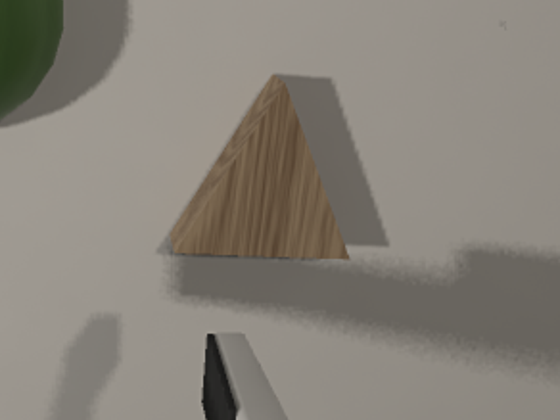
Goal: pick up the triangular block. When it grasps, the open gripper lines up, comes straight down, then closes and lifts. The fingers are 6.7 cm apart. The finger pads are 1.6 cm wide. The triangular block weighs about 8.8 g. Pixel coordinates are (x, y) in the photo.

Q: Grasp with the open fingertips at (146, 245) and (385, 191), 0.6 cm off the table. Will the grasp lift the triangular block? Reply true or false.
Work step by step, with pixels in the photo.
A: Way in: clear.
The fingers overlap it by 0.6 cm from their tips.
Width at the pads: 4.4 cm
Once gripped, the pads press on it about 5° from head-on.
Weight: about 8.8 g
Center of mass: (263, 193), 0.9 cm horizontally from the middle of where it's gripped
The pads can hold that.
Answer: true
